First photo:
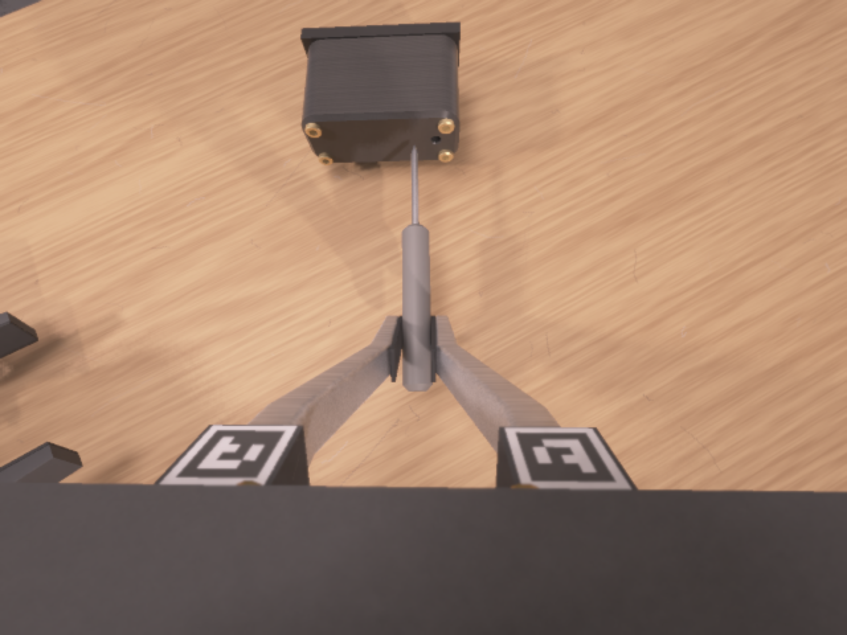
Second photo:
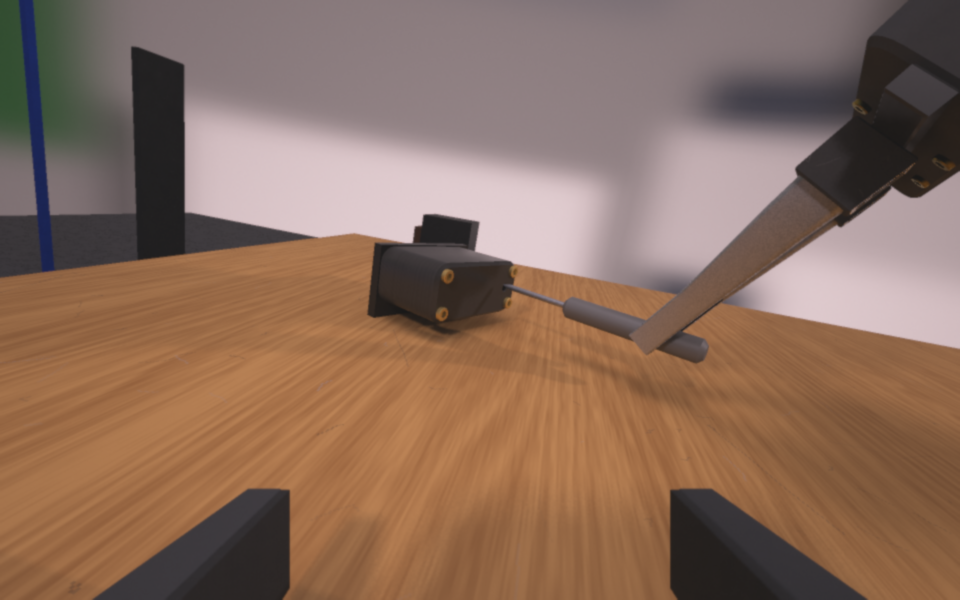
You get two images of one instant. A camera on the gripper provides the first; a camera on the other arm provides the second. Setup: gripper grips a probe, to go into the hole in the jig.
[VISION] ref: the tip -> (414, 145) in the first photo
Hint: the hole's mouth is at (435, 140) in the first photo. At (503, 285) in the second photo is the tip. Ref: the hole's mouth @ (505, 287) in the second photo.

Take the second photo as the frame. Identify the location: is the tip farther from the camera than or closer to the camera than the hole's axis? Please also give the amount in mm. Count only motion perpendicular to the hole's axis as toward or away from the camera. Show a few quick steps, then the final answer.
The second photo: tip at (503, 285), hole at (505, 287)
The first photo: tip at (414, 145), hole at (435, 140)
Let g be the gap along the axis, d the offset away from the second photo's camera, and s the offset downward in the second photo
s ≈ -0.9 mm
In the second photo it looks -1.1 mm out along the axis: 0.84 g + 0.54 d = -1.1
In the first photo it looks -8.6 mm across the axis (right is positive): 0.97 d - 0.23 s = -8.6
Solving: g = 4.5 mm, d = -9.1 mm
Final answer: 9.1 mm closer
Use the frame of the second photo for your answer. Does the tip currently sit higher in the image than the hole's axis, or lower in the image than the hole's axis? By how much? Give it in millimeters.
0.9 mm higher
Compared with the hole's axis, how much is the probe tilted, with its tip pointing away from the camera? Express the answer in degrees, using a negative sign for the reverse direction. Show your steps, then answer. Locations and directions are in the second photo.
If it were straight, the probe would be seen about 57° from end-on
It's seen about 58° from end-on
Its back end leans 58 - 57 = 1° farther from the camera, so its tip points closer to the camera
Final answer: -1
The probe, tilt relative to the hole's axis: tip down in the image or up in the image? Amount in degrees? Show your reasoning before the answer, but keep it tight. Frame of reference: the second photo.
Tip at (503, 285)
50 mm back along its center line: (593, 315)
If it were straight, that would be at (593, 313)
The difference has a component of 1.6 px down in the image
At about 2.25 px/mm, that's 1.6 / 2.25 = 0.7 mm
Its back end leans asin(0.7 / 50) = 1° that way, so its tip points up in the image
Final answer: 1° up
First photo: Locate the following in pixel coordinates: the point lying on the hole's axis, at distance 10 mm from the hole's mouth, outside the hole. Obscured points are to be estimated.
(436, 161)
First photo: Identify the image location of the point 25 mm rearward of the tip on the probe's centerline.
(415, 201)
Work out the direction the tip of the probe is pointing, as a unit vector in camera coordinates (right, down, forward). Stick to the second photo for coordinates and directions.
[-0.77, -0.29, 0.56]
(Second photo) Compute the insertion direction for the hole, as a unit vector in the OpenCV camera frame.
[-0.77, -0.27, 0.58]
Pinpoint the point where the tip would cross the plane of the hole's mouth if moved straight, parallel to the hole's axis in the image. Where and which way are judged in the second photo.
(496, 282)
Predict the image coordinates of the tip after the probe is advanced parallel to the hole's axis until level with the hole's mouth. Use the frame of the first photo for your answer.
(414, 135)
